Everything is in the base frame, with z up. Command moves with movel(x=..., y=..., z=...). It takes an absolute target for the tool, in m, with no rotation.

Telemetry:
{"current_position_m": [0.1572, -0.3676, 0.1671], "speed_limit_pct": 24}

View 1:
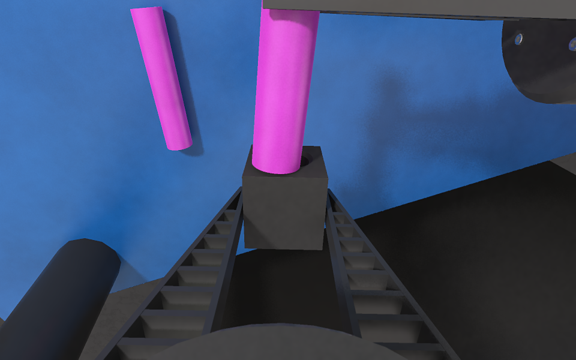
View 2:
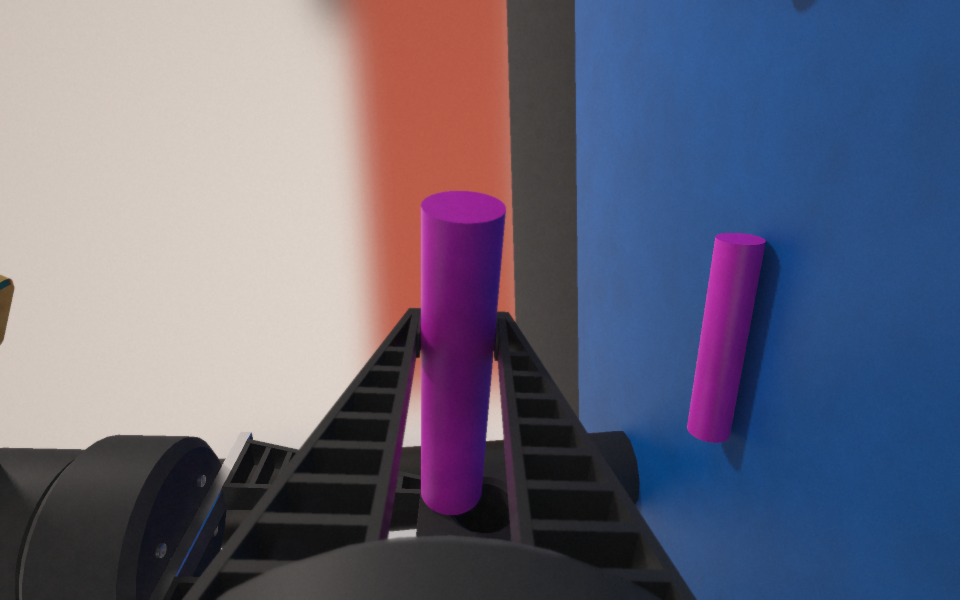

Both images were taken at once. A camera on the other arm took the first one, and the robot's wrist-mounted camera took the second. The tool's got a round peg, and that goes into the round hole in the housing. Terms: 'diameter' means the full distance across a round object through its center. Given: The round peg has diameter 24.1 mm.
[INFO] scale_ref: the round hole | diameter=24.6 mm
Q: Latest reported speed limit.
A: 24%

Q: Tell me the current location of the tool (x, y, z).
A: [0.1572, -0.3676, 0.1671]
